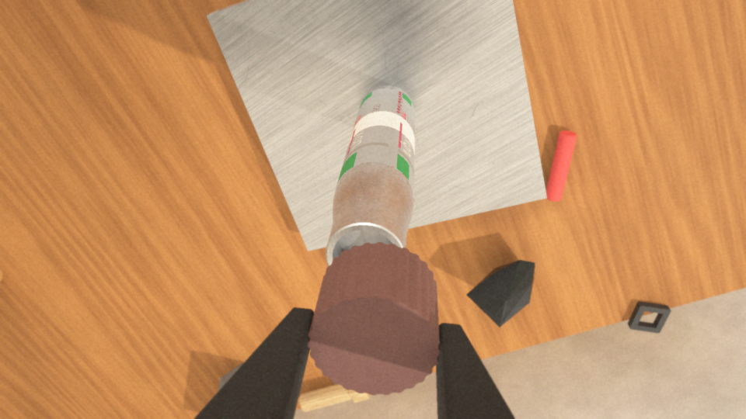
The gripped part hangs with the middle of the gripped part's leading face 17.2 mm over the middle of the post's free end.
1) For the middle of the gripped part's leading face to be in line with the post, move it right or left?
left

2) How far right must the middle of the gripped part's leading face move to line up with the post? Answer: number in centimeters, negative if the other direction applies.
-0.42

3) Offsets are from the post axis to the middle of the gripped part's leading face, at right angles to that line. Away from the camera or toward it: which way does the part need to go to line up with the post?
away

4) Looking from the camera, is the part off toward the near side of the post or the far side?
Near side

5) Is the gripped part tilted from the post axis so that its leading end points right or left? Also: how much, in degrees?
0°

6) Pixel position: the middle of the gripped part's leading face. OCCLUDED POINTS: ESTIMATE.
[379, 290]

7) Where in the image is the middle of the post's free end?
[365, 257]

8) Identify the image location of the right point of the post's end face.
[403, 262]

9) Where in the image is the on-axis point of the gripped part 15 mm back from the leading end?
[374, 338]

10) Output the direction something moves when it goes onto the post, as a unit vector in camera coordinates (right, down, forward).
[0.07, -0.49, 0.87]

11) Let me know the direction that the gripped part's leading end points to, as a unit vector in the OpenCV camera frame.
[0.07, -0.49, 0.87]

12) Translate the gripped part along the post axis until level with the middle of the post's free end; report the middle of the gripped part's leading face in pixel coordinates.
[383, 247]
